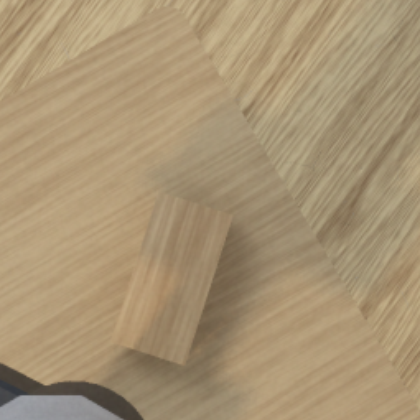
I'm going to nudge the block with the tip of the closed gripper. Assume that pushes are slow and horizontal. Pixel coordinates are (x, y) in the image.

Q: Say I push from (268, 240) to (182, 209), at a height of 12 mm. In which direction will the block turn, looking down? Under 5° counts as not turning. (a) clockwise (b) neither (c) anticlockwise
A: c
